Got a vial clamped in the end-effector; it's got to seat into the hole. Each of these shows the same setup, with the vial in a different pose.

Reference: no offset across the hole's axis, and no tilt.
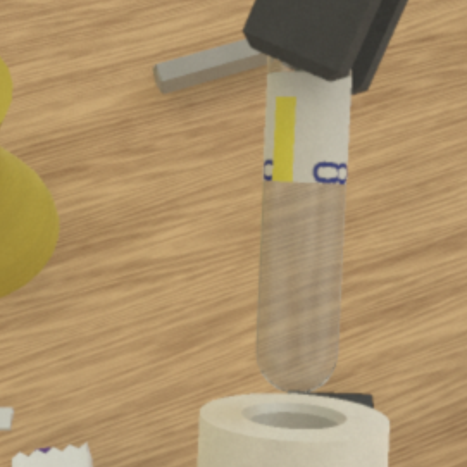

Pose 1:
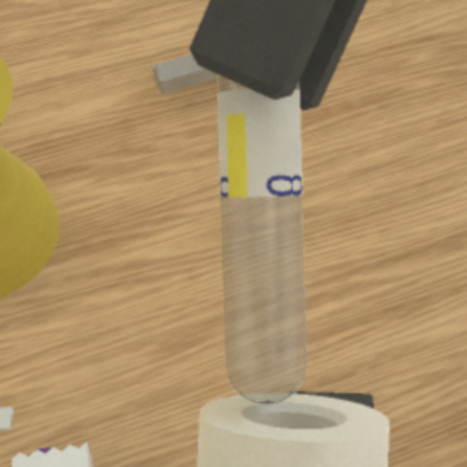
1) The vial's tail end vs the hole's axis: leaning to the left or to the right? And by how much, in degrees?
4° left

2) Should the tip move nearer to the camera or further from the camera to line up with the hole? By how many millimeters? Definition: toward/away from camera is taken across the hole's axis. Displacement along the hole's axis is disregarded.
2.1 mm nearer

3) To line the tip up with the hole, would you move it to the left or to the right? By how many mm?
4.5 mm right
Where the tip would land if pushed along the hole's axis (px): (266, 410)
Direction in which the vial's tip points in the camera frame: [0.03, 1.00, 0.02]
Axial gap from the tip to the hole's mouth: 1.3 mm

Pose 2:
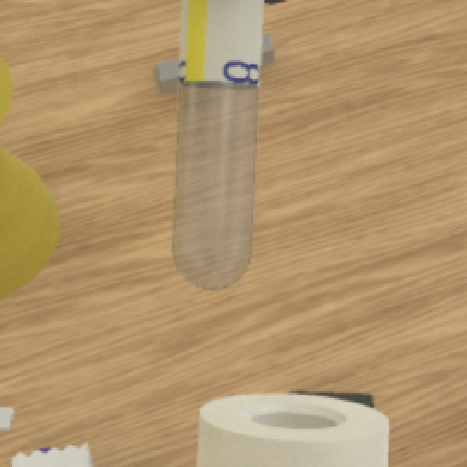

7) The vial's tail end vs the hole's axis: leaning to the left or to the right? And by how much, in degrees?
0°

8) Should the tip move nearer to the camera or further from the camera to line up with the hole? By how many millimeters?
5.1 mm nearer

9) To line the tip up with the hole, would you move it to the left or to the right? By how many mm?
14.8 mm right
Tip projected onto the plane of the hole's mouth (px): (205, 403)
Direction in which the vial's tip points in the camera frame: [-0.04, 1.00, 0.04]
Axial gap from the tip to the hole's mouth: 19.6 mm

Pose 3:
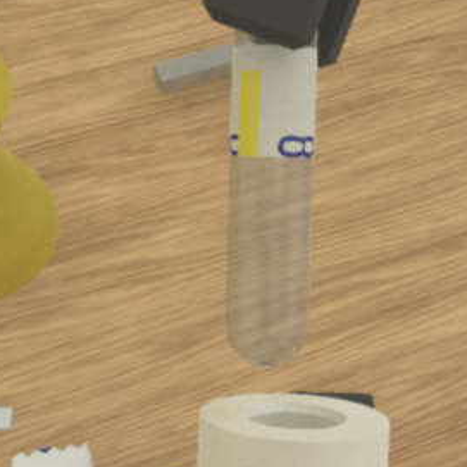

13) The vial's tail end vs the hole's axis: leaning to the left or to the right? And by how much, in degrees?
1° left

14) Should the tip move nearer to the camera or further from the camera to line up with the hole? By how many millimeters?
1.0 mm nearer

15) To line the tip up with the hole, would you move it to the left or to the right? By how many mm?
5.1 mm right
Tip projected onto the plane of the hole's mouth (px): (263, 412)
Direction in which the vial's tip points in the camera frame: [-0.03, 1.00, 0.08]
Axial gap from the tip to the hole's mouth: 8.0 mm
